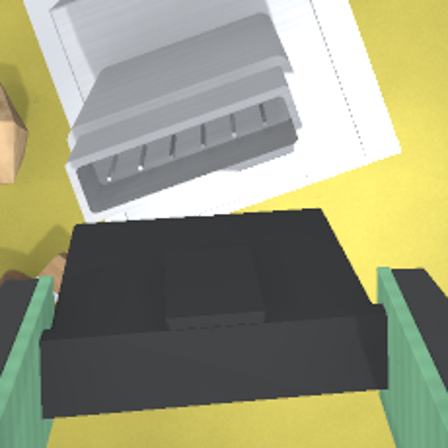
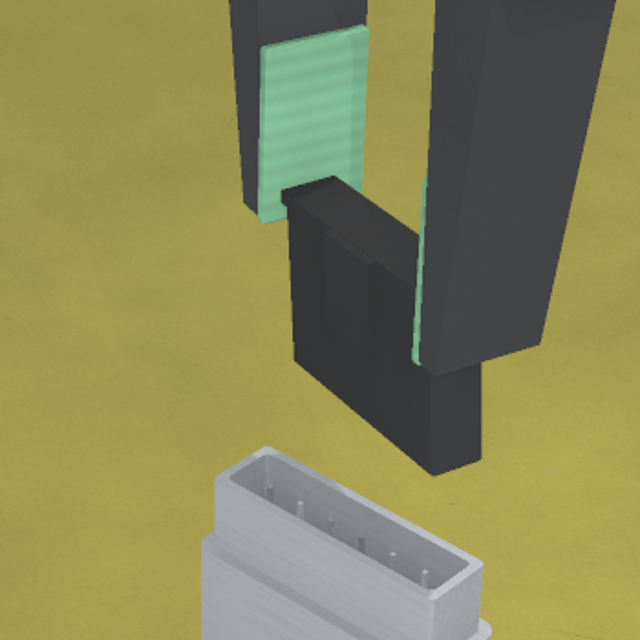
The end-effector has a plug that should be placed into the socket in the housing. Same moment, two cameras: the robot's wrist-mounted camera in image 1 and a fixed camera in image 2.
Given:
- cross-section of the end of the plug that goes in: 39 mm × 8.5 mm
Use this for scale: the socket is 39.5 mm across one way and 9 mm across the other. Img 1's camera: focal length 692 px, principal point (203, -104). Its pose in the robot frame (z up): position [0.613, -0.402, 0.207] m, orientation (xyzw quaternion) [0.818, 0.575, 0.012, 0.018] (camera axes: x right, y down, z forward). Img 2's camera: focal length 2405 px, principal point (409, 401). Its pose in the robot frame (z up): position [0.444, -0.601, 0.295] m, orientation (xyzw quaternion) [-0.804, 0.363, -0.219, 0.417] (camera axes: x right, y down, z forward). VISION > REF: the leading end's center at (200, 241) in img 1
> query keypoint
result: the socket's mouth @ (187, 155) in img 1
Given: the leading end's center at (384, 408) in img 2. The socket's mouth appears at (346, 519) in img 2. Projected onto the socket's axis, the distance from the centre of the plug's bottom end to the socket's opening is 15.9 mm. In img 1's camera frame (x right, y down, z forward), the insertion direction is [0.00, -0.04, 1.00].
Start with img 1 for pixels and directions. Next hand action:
Tilt the plug's tail end 4° left, pivoting on its leading end. Roll it 18° counterclockwise, as seen from its tail end. Move the plug 2.7 mm left and 6.9 mm closer to the camera. Then slide it straight in.
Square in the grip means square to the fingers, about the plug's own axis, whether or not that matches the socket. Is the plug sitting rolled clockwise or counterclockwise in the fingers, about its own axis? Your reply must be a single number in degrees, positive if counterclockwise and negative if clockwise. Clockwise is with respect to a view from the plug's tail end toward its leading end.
0
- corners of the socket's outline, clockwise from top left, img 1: (74, 168), (282, 94), (299, 141), (91, 215)
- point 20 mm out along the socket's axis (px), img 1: (183, 210)
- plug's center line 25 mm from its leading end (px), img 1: (215, 348)
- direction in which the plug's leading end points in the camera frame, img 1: [-0.08, -0.01, 1.00]
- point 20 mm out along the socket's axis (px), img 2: (351, 406)
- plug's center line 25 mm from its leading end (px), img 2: (381, 254)
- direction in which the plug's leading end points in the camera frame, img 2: [0.01, 0.86, 0.51]
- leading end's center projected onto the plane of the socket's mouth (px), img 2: (379, 498)
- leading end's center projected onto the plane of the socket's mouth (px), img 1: (200, 193)
